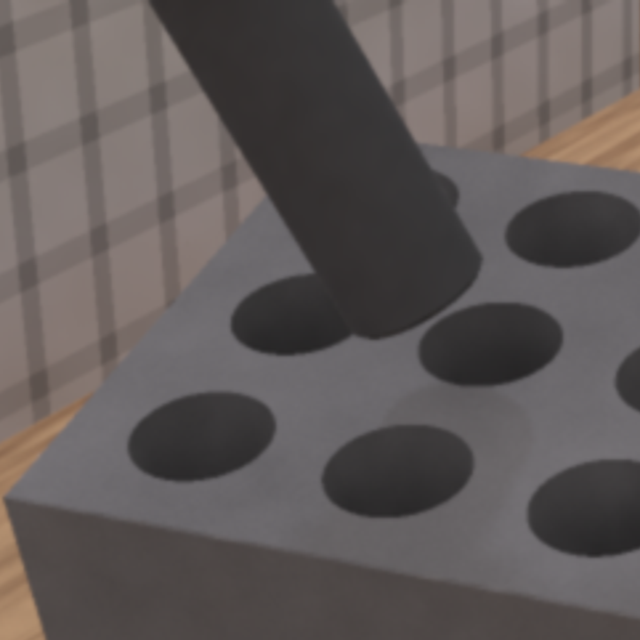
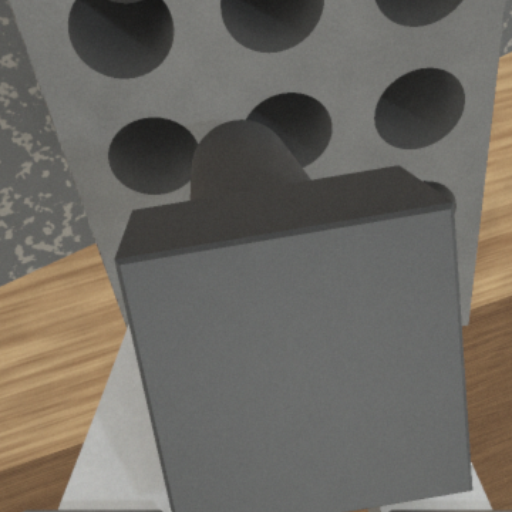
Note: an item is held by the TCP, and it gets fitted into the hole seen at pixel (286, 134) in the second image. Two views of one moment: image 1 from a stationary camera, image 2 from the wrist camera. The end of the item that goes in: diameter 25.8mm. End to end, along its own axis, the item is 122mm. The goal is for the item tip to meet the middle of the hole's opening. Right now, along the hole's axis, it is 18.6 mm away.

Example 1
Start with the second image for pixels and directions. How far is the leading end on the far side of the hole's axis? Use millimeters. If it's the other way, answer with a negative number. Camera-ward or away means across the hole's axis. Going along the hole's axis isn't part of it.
-5.2
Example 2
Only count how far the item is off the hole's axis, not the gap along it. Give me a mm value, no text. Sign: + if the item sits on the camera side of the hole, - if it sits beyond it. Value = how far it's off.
5.2
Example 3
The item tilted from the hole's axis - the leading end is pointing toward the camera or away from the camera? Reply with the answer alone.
away
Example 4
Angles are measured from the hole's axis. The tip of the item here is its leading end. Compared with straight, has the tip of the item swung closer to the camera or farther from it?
farther
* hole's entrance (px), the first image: [490, 343]
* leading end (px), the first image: [420, 299]
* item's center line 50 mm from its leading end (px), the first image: [268, 46]
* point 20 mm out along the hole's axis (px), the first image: [475, 248]
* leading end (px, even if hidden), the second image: [240, 169]
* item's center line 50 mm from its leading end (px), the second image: [255, 215]
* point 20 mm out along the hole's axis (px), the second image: [298, 174]
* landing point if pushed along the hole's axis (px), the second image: [233, 131]
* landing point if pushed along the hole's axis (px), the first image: [435, 388]
